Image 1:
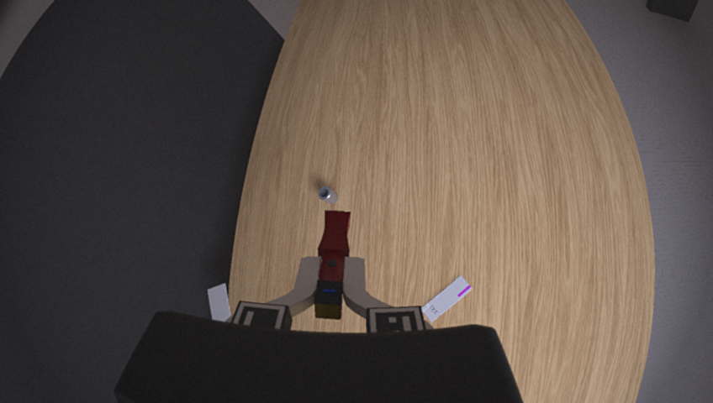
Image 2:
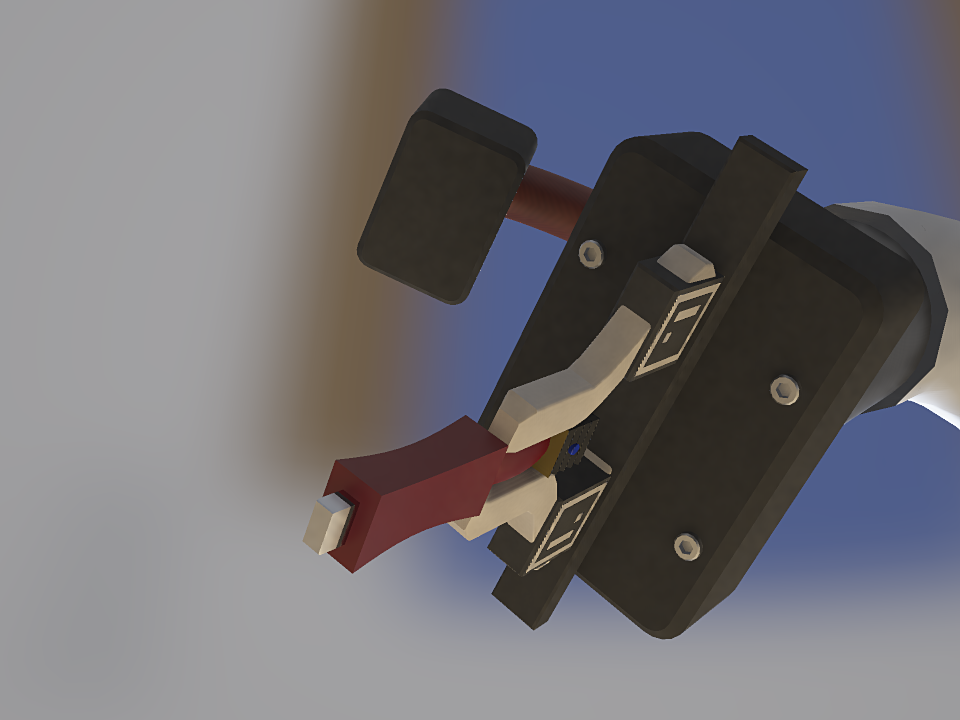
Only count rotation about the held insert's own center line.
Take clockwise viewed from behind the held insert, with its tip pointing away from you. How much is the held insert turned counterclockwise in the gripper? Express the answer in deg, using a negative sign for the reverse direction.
-4
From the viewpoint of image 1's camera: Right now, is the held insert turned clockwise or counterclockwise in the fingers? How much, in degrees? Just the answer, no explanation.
4° clockwise
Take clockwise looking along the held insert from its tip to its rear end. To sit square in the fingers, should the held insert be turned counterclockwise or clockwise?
Clockwise
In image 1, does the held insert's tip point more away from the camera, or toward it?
Away
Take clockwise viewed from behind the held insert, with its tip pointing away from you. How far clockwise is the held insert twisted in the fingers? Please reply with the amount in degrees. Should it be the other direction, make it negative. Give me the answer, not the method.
4
